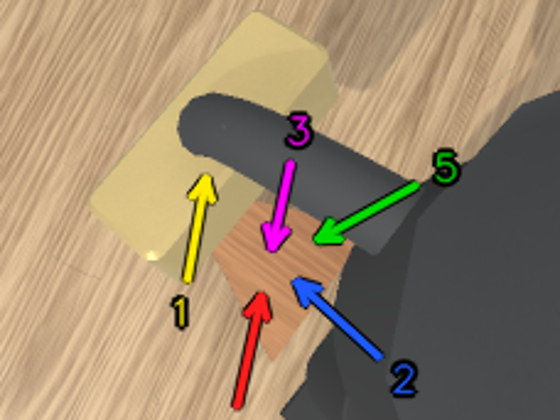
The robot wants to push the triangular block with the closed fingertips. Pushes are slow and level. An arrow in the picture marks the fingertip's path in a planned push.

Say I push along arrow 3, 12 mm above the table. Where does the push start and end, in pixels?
From [290, 163] to [272, 247]

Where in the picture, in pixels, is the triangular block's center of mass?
[270, 257]

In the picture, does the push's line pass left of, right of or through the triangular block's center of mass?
Through it

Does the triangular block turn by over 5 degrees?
No
